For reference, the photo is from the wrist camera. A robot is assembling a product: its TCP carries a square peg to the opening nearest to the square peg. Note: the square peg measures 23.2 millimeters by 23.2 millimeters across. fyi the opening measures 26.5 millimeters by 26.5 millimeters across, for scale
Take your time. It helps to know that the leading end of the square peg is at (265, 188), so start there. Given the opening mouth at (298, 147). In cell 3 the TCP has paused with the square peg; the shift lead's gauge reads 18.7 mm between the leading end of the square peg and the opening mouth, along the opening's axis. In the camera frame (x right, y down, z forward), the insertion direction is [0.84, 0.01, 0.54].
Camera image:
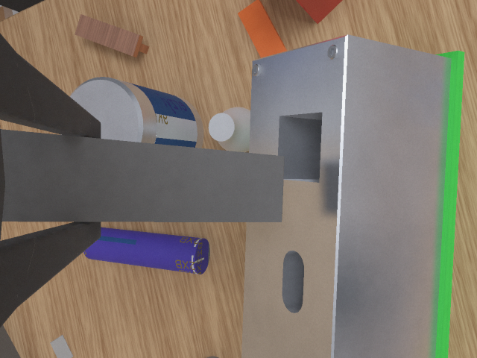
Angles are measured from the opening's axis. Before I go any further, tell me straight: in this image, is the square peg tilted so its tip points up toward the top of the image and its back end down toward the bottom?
No
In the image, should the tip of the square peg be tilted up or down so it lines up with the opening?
up
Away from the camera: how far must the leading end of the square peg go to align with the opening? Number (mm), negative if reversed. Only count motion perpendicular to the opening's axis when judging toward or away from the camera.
4.3
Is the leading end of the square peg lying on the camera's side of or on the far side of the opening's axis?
camera's side
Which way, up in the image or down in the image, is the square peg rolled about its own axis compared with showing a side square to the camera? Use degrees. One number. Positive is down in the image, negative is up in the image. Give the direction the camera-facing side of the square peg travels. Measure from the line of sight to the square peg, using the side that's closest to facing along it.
-1
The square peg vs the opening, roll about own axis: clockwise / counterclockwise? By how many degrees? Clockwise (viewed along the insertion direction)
counterclockwise, 3°
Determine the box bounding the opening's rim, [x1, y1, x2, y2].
[276, 112, 322, 182]
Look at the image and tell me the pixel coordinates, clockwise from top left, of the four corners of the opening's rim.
(279, 115), (322, 112), (319, 182), (276, 178)
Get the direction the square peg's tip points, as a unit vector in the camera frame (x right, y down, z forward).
[0.84, 0.05, 0.54]
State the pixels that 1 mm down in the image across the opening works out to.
2.5
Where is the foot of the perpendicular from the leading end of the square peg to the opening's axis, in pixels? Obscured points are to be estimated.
(259, 145)
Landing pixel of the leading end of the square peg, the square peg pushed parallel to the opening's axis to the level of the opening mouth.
(304, 188)
